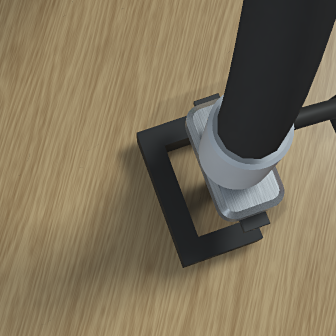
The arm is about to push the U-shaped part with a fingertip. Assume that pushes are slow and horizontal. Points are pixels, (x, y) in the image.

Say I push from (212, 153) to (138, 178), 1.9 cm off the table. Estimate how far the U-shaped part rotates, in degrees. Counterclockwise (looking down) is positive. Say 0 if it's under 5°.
21
